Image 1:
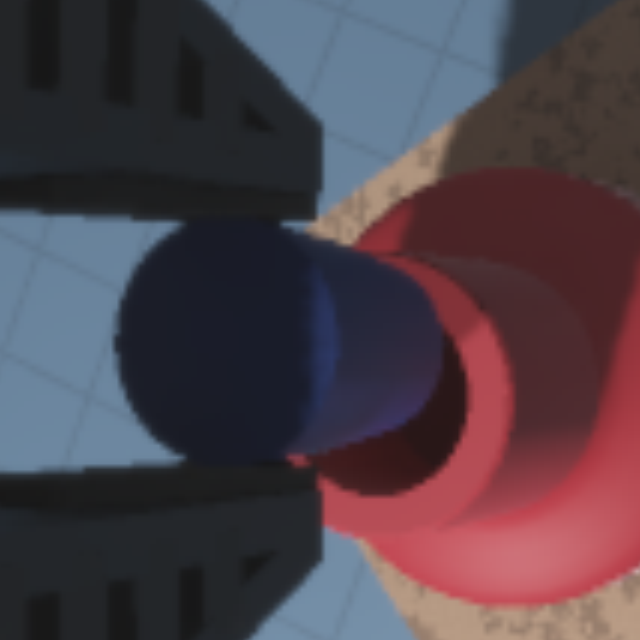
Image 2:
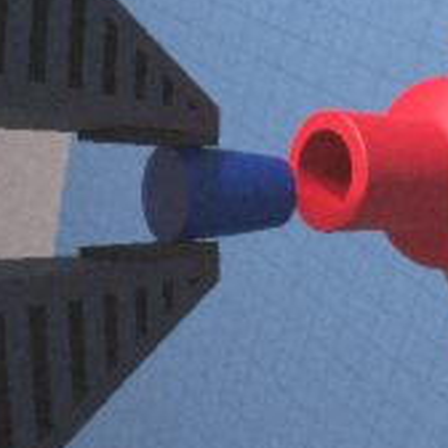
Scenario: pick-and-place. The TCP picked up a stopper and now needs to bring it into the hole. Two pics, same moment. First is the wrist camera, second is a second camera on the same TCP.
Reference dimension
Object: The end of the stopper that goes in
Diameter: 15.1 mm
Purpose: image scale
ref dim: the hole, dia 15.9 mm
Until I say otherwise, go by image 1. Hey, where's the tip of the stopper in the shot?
(363, 346)

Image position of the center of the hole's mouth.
(374, 395)

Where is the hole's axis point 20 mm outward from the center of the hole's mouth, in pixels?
(264, 402)

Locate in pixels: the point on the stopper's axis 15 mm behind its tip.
(275, 343)

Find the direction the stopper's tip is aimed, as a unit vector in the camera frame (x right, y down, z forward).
[0.18, 0.04, 0.98]

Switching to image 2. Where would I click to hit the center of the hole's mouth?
(323, 171)

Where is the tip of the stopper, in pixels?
(275, 192)

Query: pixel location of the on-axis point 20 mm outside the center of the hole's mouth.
(232, 169)

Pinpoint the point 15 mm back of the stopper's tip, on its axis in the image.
(204, 193)

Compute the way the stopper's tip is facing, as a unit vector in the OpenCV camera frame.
[0.68, -0.01, 0.73]

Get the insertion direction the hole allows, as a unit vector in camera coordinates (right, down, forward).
[0.68, 0.01, 0.73]

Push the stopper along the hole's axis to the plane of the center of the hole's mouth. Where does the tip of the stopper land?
(313, 191)

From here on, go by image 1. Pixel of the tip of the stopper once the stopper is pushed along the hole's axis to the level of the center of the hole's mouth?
(407, 346)

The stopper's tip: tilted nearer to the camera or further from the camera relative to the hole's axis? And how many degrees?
0°

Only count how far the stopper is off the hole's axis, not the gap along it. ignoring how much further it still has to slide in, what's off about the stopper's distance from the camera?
it's too close

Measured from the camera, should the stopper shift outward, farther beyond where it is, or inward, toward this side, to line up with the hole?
Outward

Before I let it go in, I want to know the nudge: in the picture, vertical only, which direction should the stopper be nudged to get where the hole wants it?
Down

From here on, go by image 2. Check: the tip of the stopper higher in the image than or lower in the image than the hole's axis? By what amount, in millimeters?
4 mm lower

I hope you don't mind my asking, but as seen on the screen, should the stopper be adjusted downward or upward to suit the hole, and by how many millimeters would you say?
Upward, 4 mm
